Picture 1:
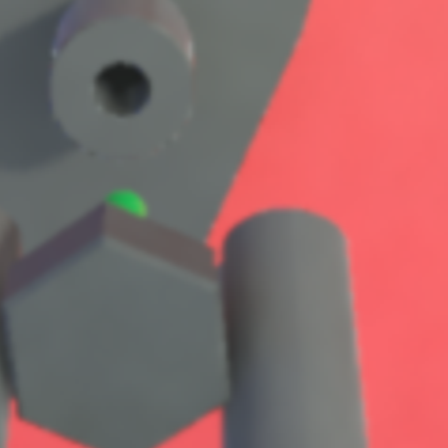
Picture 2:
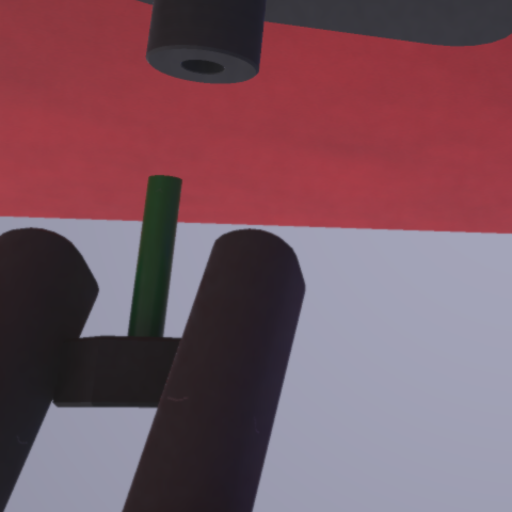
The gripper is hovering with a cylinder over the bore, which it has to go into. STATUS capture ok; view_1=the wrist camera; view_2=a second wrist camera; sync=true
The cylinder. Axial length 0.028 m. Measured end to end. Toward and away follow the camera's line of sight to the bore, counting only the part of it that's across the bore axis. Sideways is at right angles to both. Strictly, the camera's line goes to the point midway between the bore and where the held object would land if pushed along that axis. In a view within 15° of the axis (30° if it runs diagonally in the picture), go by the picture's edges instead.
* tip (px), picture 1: [123, 212]
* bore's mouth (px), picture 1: [121, 89]
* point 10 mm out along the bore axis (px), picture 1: [120, 119]
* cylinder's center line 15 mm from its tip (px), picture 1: [119, 280]
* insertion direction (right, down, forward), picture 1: [0.03, -0.23, 0.97]
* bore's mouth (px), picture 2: [203, 67]
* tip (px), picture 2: [165, 178]
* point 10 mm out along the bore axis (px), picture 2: [194, 135]
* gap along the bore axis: 18 mm
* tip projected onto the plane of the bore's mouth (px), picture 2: [181, 50]
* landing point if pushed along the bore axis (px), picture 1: [125, 150]
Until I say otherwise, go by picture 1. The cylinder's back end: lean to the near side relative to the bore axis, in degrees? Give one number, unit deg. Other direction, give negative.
-1
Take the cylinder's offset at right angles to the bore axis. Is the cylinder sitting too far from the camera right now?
Yes
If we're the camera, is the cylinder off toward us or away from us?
away from us
